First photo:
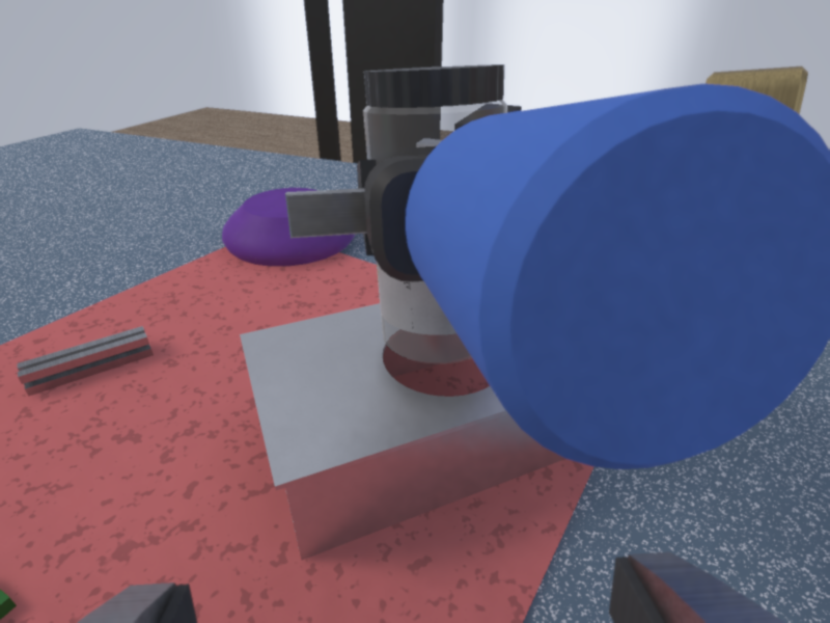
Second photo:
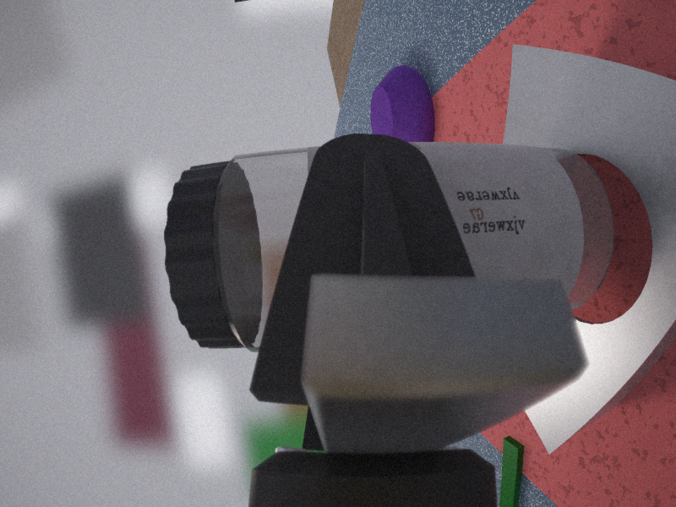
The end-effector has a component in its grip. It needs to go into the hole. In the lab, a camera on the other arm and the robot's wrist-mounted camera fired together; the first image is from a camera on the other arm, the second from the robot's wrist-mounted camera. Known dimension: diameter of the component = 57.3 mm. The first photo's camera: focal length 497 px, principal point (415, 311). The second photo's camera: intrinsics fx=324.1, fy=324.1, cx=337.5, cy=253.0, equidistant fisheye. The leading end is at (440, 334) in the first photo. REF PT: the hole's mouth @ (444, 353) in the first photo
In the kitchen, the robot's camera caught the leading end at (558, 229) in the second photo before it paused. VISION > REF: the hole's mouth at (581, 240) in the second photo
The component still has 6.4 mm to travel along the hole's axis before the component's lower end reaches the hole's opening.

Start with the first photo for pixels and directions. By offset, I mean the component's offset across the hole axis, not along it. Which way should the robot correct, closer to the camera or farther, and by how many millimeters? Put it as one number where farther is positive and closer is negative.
-6.9 mm
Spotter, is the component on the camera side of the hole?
No
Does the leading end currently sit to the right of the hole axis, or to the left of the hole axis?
left
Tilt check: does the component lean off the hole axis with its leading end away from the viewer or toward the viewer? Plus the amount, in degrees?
toward, 6°
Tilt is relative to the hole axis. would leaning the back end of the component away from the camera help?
no
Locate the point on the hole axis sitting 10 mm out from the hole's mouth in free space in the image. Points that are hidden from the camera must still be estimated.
(445, 337)
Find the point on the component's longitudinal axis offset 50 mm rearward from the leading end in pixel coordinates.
(438, 237)
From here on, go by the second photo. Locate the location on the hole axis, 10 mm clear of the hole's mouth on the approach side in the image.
(564, 244)
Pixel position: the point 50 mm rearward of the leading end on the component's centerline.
(434, 238)
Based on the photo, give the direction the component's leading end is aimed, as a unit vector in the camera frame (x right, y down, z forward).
[1.00, -0.08, 0.04]
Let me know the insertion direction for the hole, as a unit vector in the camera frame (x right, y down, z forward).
[0.98, -0.15, 0.14]
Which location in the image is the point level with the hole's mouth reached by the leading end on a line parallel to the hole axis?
(569, 227)
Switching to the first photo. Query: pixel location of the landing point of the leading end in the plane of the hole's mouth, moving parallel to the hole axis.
(440, 345)
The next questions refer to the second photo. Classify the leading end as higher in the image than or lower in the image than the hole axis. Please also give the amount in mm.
higher, 5.5 mm
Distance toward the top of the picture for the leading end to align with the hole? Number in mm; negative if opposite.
-5.5
